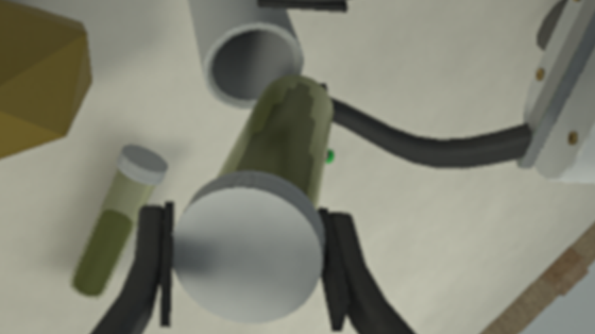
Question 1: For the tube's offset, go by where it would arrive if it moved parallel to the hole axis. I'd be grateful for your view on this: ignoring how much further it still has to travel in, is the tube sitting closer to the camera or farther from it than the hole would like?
farther

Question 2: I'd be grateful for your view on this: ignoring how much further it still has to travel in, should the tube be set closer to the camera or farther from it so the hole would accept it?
closer

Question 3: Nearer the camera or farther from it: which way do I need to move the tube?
Nearer the camera.

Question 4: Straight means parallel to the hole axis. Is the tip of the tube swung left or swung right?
It's swung right.

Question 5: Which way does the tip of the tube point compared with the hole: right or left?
Right

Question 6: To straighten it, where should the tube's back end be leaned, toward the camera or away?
It should be leaned away from the camera.

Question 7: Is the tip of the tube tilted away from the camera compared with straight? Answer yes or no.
yes

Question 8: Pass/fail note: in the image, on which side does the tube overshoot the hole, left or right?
Right
